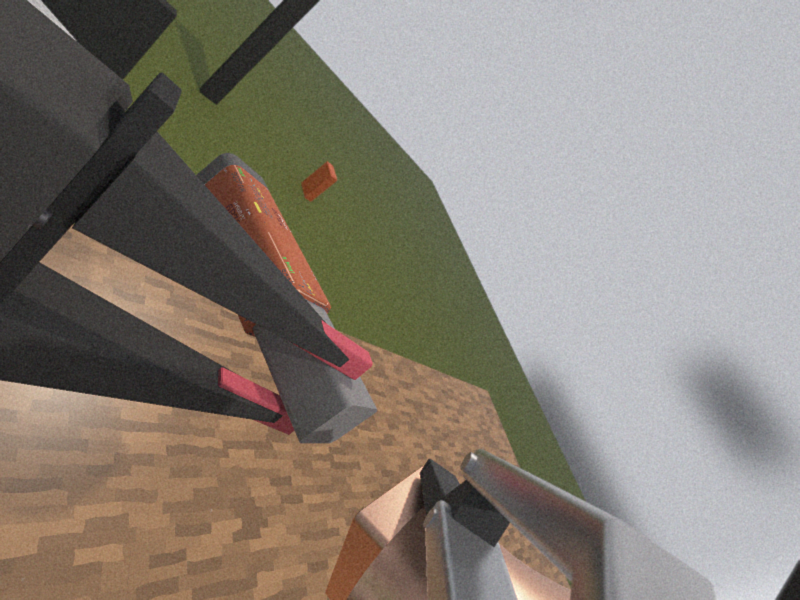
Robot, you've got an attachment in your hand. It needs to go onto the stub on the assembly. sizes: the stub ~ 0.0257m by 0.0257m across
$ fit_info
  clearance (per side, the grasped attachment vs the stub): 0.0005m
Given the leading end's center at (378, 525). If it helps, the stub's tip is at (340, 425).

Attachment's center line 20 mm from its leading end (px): (423, 572)
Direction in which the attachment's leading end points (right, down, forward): [-0.73, -0.46, 0.51]
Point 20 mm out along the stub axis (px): (363, 473)
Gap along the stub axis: 38.4 mm
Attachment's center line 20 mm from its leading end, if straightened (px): (407, 588)
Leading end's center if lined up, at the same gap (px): (386, 522)
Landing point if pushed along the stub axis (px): (331, 424)

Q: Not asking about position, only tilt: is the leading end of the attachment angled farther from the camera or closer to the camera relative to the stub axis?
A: Farther

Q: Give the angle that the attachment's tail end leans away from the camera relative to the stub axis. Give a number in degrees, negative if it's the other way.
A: -12

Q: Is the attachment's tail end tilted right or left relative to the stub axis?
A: Right

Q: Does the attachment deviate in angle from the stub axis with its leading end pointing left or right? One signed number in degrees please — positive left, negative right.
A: 19

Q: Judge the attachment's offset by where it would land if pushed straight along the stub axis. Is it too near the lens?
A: Yes

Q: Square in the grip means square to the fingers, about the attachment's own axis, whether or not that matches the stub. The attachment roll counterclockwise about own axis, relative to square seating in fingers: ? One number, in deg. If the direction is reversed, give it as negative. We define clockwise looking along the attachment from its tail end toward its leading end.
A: 29

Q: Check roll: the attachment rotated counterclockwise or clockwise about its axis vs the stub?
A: Counterclockwise

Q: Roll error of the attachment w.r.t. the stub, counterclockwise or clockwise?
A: Counterclockwise
